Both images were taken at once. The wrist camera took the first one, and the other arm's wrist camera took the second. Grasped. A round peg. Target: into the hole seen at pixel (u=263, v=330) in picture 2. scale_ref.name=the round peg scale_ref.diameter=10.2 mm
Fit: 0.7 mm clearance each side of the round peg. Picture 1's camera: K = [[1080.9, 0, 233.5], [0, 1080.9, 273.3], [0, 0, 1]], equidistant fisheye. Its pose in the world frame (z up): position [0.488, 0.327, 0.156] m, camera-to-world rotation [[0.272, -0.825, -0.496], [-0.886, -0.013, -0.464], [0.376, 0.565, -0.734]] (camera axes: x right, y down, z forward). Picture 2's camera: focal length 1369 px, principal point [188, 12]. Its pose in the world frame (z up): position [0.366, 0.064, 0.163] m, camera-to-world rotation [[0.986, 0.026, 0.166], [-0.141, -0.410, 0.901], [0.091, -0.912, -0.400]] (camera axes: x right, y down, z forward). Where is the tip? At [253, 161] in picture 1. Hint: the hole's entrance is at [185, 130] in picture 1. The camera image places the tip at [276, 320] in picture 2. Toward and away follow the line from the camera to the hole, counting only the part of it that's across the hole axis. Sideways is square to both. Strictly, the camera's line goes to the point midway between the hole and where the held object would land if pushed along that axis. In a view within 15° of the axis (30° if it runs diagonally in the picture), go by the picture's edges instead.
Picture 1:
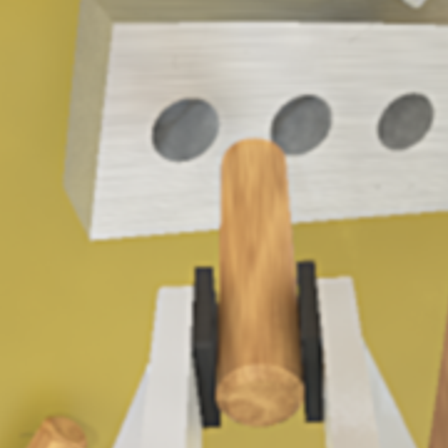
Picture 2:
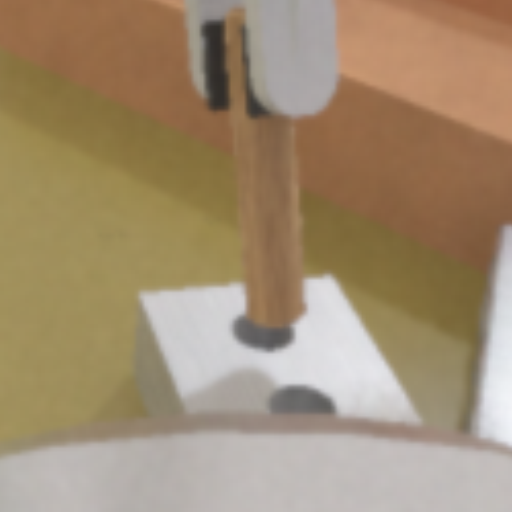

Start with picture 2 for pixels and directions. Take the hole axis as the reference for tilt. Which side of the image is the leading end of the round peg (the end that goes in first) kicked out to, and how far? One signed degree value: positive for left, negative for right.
-12°
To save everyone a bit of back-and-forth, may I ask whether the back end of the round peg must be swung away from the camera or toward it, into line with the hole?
Toward
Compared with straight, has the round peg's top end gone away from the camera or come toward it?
Away
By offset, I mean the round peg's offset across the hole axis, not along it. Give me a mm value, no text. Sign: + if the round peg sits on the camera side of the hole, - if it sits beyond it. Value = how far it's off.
8
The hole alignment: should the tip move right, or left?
left
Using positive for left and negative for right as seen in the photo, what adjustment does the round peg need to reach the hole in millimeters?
+2 mm
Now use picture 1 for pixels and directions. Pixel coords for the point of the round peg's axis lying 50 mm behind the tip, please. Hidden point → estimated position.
[260, 386]
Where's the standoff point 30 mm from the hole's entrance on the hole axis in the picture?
[261, 233]
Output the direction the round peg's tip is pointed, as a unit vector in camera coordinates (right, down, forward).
[0.00, -0.61, 0.79]
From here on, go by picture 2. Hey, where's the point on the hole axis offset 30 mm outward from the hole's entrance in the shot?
[283, 183]
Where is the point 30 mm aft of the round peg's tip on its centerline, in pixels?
[264, 143]
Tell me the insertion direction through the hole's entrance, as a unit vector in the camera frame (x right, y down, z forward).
[-0.09, 0.91, 0.40]
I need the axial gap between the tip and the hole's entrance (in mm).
9 mm
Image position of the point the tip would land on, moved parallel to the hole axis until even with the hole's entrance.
[271, 361]
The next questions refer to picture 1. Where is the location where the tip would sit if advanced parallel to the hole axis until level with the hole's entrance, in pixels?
[233, 136]
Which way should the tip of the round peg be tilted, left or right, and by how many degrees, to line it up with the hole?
Left, 19 degrees
